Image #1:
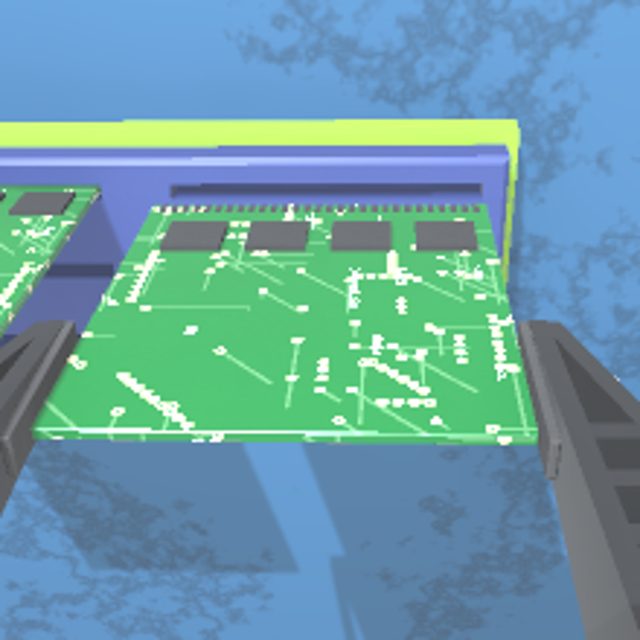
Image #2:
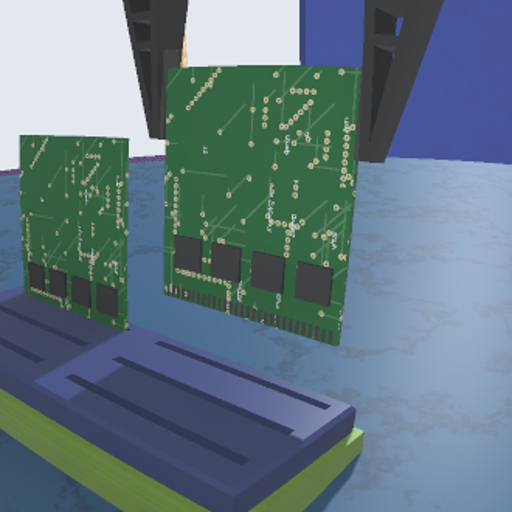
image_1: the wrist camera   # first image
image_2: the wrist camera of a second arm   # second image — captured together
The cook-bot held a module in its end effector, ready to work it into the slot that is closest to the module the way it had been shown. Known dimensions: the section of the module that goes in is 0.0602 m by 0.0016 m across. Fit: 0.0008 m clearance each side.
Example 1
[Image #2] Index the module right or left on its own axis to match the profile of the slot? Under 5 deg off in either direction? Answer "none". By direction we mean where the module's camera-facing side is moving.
none
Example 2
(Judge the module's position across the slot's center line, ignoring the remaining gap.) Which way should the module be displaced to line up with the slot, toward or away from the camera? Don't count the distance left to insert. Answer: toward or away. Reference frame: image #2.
toward
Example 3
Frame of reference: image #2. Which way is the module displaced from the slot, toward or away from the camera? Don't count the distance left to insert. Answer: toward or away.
away
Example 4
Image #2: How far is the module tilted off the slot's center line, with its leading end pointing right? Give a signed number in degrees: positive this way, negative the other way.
+1
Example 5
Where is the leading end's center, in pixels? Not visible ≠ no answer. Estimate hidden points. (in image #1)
(318, 208)
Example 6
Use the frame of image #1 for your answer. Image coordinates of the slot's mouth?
(325, 191)
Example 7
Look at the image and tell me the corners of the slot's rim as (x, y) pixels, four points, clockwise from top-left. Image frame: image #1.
(169, 184), (483, 182), (482, 198), (171, 199)
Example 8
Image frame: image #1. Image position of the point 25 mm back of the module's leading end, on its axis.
(308, 271)
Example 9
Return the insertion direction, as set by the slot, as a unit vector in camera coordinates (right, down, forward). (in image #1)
[0.04, -0.51, 0.86]
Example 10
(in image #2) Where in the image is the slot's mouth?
(234, 371)
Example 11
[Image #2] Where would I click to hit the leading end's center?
(243, 317)
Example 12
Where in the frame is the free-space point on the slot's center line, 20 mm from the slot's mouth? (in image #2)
(238, 304)
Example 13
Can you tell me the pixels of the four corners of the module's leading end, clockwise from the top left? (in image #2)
(165, 295), (169, 294), (336, 344), (332, 346)
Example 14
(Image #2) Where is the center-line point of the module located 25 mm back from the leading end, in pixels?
(247, 228)
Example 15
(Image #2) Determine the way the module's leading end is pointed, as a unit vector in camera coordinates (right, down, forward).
[-0.04, 0.90, 0.44]
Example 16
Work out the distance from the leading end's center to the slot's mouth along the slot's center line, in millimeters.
15.5
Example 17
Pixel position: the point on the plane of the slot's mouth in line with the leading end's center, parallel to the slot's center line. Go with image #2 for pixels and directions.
(239, 368)
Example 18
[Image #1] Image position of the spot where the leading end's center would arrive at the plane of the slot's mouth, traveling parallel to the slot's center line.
(323, 177)
